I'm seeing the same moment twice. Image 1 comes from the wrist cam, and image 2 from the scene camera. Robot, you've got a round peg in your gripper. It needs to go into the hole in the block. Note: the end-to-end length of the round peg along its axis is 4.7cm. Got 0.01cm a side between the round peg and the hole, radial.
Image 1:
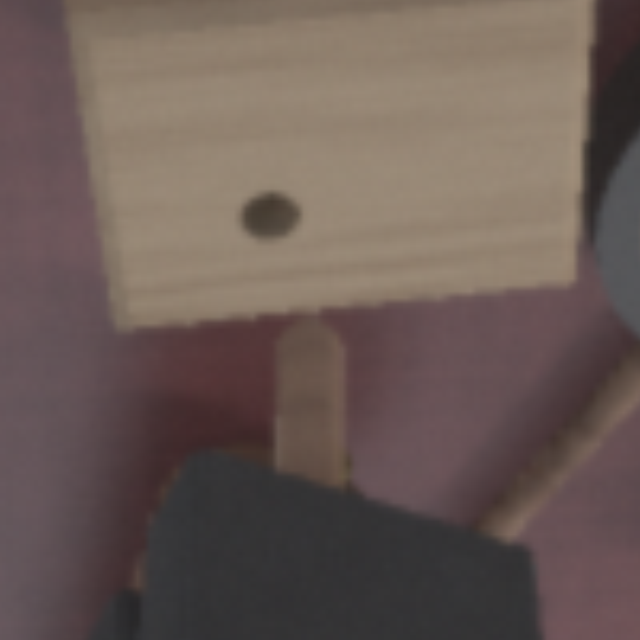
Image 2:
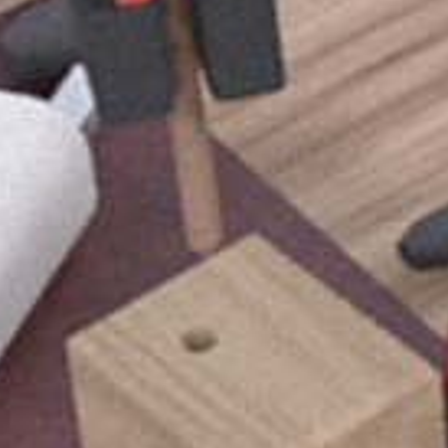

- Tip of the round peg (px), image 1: [309, 321]
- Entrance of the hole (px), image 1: [269, 216]
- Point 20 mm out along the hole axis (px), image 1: [296, 411]
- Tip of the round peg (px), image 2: [207, 257]
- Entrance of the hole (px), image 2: [199, 340]
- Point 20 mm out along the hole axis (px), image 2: [183, 211]
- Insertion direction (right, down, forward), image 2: [0.05, 0.83, 0.56]
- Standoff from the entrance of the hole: 13.0 mm
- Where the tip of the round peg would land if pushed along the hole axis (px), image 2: [217, 340]
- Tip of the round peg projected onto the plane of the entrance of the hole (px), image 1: [291, 198]
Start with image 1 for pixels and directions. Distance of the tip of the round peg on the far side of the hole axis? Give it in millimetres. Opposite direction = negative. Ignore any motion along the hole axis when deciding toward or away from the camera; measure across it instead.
-1.5
